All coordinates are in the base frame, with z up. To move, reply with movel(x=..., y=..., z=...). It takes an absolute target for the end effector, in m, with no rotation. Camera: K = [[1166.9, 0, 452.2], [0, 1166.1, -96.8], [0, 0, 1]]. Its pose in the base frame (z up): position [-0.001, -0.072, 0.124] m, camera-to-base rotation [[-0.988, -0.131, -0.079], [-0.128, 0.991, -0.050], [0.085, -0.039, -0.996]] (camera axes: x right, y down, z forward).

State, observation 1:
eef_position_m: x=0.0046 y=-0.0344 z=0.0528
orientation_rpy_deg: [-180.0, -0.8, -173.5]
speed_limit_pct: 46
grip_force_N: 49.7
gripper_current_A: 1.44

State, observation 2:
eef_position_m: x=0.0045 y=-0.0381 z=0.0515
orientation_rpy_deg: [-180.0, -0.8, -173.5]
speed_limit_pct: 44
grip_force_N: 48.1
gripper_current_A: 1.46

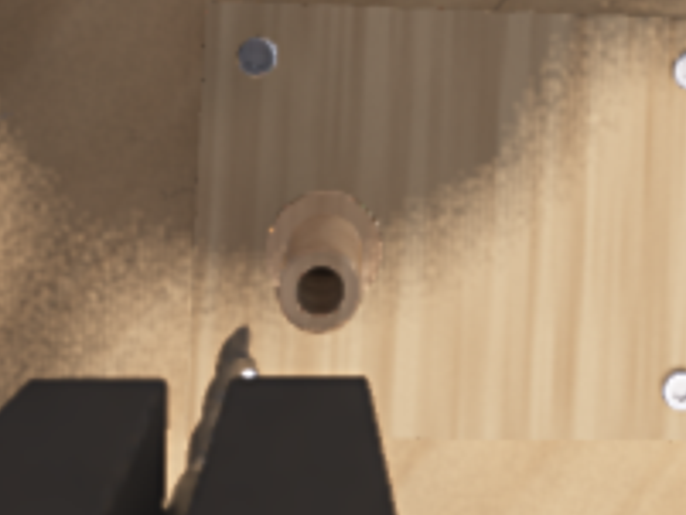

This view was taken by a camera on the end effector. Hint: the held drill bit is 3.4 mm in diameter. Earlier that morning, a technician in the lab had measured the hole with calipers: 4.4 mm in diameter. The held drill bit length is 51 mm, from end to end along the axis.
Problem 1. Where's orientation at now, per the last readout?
[-180.0, -0.8, -173.5]
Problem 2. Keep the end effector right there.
movel(x=0.0045, y=-0.0381, z=0.0515)
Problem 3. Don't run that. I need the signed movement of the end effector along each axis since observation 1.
x=-0.0001 y=-0.0037 z=-0.0013
